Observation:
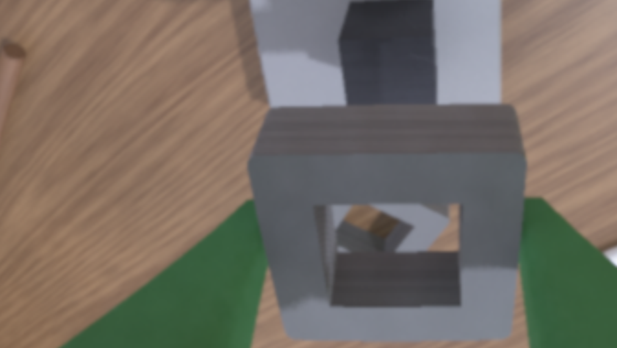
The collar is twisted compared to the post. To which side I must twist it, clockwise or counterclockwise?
Counterclockwise
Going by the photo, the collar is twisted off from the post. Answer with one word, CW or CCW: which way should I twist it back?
CCW
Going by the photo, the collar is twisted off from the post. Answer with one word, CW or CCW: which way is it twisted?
CW
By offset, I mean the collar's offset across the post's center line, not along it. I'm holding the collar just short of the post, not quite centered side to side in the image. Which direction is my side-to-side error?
Rightward.
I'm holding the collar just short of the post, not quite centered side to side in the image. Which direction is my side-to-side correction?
Leftward.
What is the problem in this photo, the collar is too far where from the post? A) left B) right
B
